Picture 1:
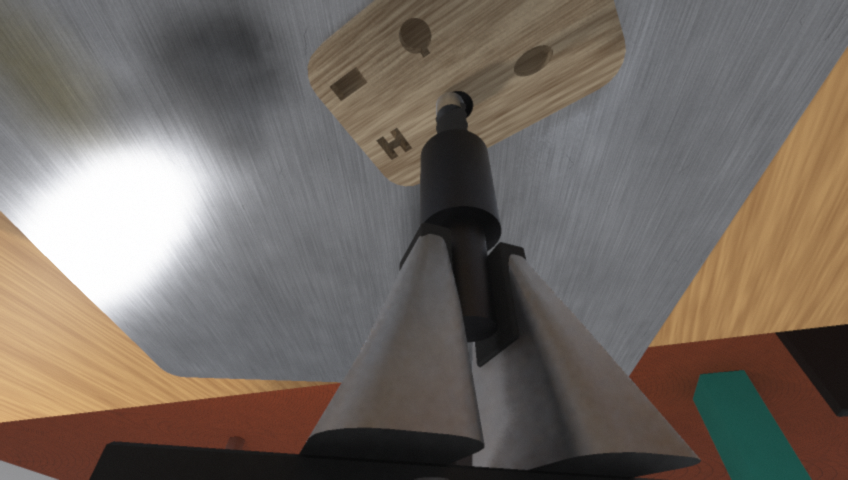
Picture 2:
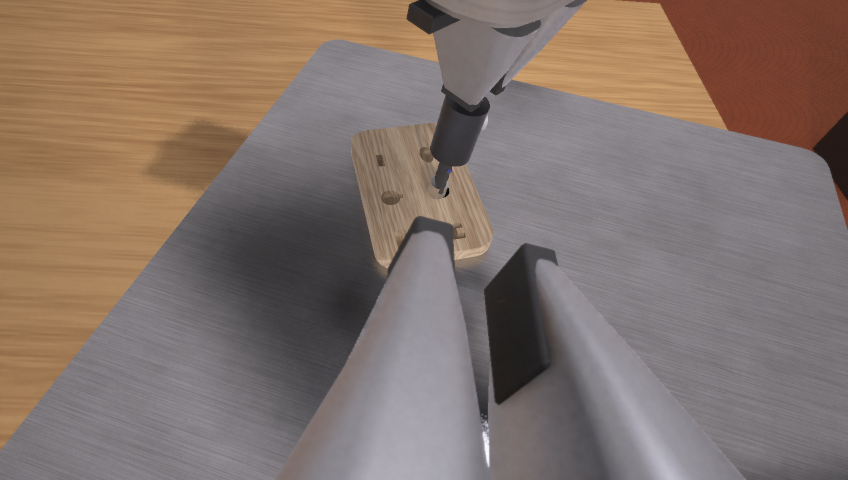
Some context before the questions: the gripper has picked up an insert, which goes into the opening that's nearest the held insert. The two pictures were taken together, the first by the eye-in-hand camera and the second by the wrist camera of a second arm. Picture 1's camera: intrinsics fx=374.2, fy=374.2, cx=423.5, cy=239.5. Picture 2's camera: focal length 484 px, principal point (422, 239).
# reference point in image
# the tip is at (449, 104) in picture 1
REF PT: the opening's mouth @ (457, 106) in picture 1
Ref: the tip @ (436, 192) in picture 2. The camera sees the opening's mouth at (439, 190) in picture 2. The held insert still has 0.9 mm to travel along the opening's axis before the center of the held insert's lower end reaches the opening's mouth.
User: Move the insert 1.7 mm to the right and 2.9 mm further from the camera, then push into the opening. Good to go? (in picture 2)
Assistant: Not yet. Tilt the insert's tail end 8° to the left, pivoting on its tip. Then make that move, and guide it straight in.
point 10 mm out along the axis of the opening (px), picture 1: (458, 117)
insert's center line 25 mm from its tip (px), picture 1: (452, 143)
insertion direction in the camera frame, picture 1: [0.05, -0.67, 0.74]
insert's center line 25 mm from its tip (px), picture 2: (446, 162)
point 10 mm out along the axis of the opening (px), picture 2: (441, 178)
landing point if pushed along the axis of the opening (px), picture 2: (436, 193)
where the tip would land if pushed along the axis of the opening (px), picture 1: (449, 103)
